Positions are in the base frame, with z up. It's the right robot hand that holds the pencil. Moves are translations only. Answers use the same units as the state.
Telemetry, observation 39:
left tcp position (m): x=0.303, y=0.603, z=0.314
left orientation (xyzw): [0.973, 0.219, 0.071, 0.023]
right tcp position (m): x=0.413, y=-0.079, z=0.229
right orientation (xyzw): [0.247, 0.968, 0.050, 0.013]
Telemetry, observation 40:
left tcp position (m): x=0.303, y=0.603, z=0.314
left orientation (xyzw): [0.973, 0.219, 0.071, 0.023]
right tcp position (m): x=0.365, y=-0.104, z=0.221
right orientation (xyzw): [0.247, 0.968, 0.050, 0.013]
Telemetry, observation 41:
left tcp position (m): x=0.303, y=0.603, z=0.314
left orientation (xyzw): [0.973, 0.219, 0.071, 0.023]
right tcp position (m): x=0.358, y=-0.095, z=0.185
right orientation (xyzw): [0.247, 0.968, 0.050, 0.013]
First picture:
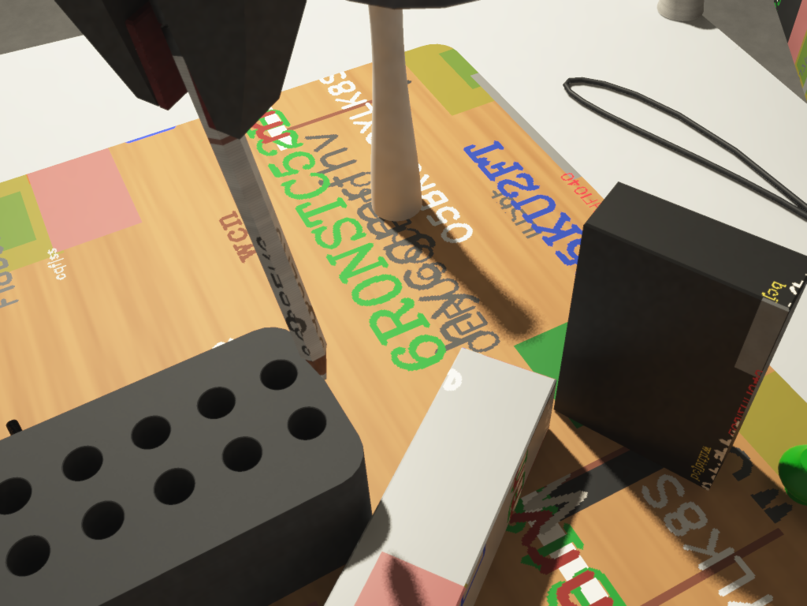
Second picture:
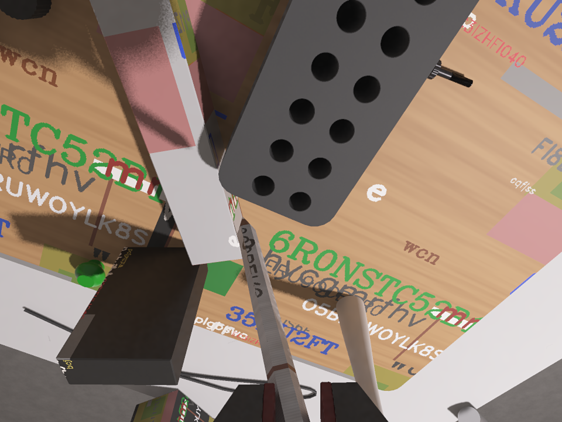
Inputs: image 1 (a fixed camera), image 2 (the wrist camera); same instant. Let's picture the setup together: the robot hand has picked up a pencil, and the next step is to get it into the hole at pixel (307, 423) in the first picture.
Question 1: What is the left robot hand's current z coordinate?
0.314

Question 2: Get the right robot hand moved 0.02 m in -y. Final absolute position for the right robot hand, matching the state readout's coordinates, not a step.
x=0.358, y=-0.115, z=0.185

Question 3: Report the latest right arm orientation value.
[0.247, 0.968, 0.050, 0.013]

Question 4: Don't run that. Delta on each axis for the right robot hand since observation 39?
x=-0.055, y=-0.016, z=-0.044

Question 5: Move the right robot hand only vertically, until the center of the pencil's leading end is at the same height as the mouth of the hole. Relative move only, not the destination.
x=0.000, y=0.000, z=-0.023
